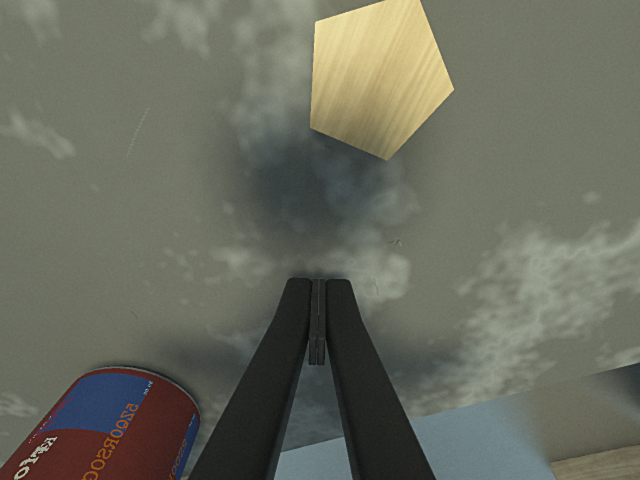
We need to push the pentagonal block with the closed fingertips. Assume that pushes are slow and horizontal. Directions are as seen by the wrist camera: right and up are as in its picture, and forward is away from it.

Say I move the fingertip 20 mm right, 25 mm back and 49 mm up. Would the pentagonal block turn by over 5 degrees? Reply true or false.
true
